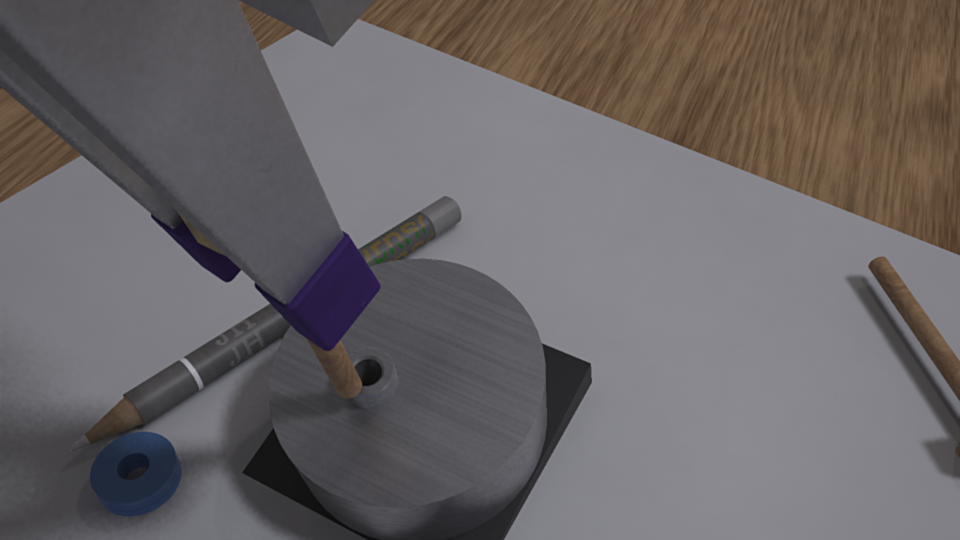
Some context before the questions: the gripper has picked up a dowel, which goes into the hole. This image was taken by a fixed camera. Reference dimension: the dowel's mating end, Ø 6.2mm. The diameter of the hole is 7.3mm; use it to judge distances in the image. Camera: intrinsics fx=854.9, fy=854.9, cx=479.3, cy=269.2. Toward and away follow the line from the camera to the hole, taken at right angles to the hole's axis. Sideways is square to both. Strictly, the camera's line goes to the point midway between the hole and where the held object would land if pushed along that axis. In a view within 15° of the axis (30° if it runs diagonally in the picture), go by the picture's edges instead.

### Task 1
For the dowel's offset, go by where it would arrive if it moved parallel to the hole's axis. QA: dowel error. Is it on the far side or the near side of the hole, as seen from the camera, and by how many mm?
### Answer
Near side, 2.9 mm
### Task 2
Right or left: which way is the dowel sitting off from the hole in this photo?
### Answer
left
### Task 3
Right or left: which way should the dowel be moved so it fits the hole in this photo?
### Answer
right
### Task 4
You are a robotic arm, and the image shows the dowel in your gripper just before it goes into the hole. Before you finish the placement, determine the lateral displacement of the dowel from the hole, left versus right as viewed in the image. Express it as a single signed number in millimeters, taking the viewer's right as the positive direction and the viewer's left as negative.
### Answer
-5.2 mm
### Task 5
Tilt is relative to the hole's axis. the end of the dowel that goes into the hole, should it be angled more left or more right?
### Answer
left
